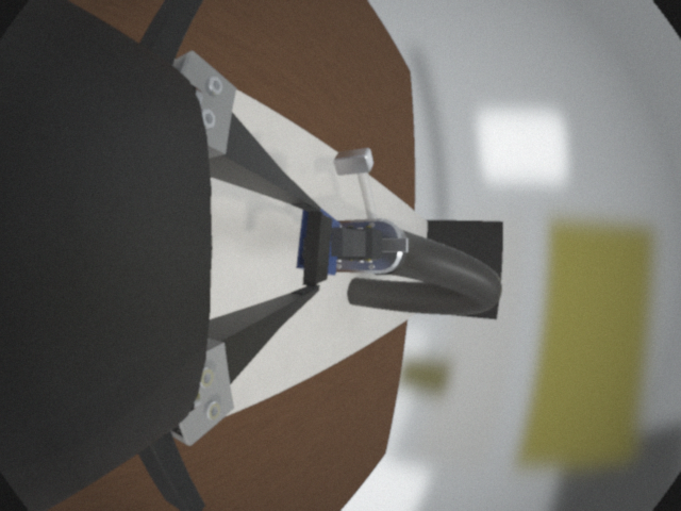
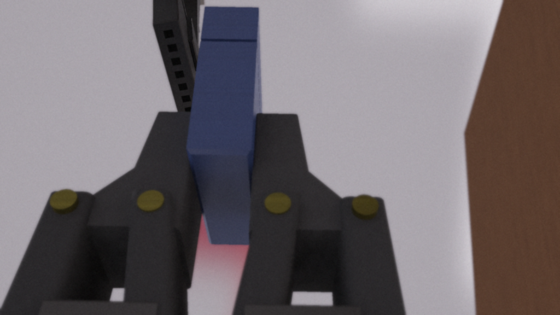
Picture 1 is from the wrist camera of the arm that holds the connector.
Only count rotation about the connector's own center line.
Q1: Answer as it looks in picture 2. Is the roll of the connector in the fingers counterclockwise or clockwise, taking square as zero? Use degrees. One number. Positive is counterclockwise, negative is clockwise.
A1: +5

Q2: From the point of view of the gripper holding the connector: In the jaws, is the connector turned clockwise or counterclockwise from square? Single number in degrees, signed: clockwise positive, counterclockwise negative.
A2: +5

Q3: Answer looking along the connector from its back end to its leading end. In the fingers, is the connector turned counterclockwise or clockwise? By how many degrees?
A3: clockwise, 5°
